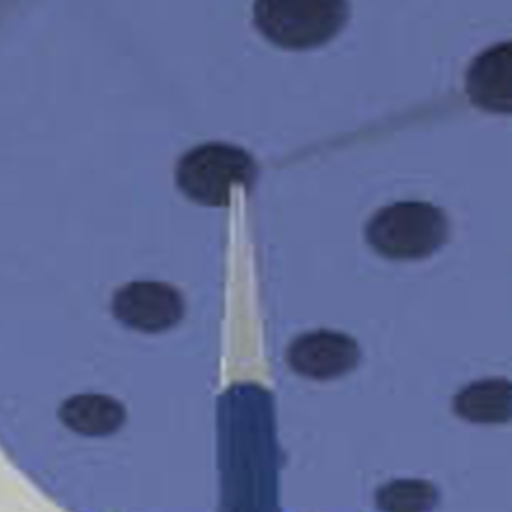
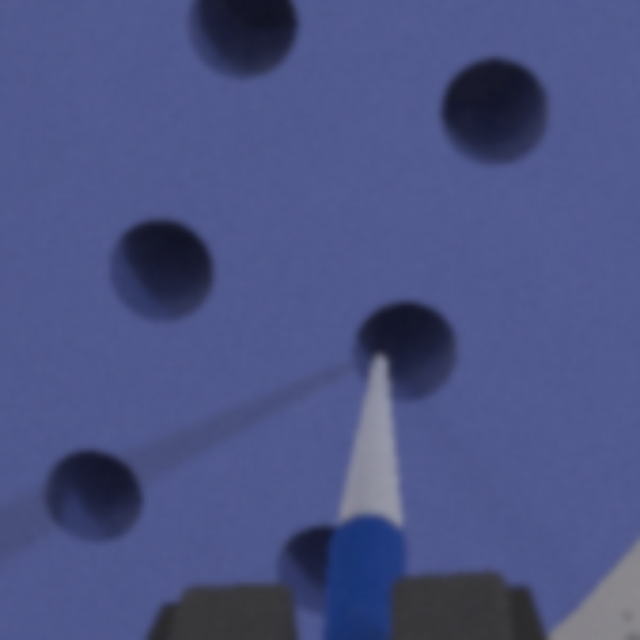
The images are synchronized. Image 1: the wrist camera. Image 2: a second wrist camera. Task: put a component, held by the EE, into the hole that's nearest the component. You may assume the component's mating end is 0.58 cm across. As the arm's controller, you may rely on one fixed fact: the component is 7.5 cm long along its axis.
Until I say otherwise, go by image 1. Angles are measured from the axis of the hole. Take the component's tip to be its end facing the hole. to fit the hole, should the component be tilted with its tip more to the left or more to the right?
right
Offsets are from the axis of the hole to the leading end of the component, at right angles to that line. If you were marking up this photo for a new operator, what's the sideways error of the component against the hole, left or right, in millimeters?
Right, 2.8 mm
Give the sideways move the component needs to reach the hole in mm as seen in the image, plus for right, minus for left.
-2.8 mm
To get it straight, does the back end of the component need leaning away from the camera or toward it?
Away from the camera
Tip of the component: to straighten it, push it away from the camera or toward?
Toward
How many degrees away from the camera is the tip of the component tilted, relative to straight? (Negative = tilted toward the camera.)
4°
